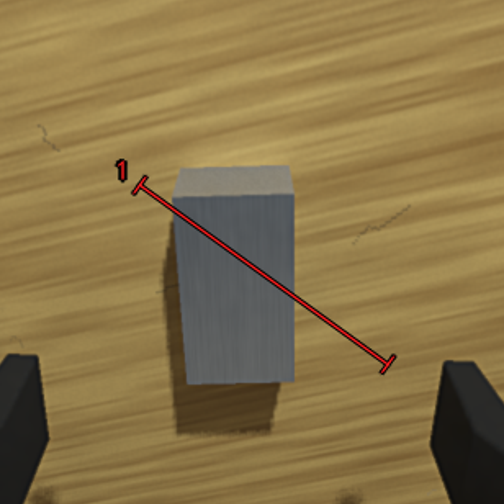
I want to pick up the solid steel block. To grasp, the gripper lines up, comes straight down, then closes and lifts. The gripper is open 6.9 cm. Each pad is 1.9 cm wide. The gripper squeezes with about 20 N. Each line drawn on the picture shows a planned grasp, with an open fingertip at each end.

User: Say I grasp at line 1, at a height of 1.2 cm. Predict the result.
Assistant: It's held firmly, and lifts cleanly.
